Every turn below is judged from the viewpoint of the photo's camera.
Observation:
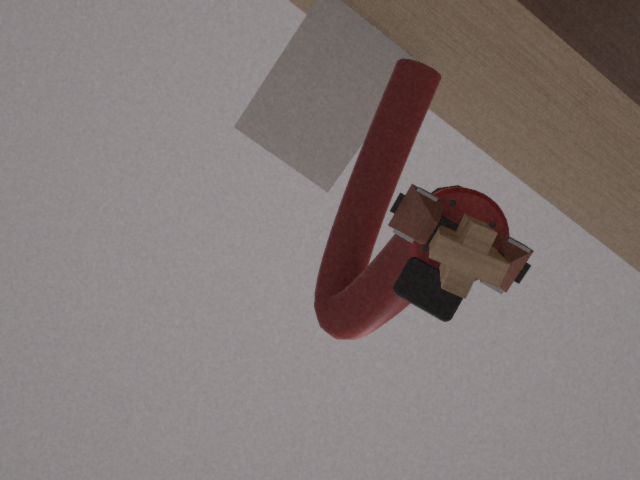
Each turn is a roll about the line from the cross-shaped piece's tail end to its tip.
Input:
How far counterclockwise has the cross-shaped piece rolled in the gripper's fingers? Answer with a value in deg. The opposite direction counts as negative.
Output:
6
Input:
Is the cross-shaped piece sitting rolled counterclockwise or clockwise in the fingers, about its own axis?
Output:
counterclockwise
